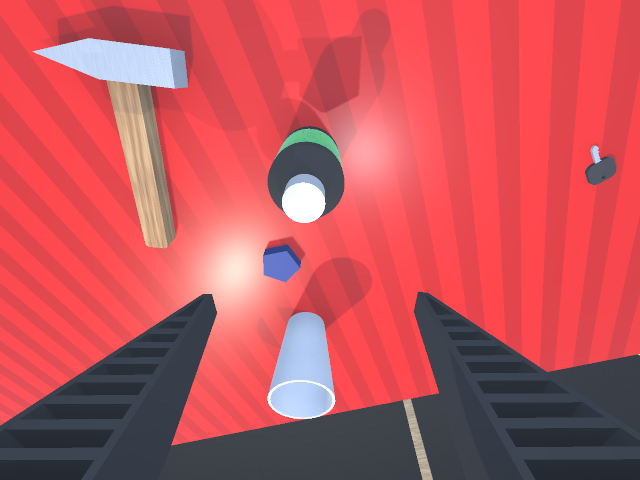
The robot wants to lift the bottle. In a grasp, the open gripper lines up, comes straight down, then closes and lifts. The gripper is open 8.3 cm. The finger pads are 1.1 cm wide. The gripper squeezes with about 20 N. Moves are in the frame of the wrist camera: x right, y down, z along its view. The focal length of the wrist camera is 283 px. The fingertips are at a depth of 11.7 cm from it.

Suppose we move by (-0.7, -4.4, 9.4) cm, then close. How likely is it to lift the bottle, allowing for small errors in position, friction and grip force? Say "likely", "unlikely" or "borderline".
unlikely

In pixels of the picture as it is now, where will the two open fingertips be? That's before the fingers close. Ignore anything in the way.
(251, 216) and (363, 215)

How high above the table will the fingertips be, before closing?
9.7 cm

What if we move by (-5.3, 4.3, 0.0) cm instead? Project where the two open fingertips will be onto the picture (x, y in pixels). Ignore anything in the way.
(86, 406) and (286, 405)

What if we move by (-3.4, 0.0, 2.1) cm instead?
(161, 294) and (331, 292)

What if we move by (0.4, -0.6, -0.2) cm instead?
(221, 291) and (426, 289)

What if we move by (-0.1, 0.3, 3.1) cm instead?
(234, 295) and (392, 294)

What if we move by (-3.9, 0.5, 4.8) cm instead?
(177, 294) and (320, 293)

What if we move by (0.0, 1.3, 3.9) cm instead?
(240, 310) and (391, 309)
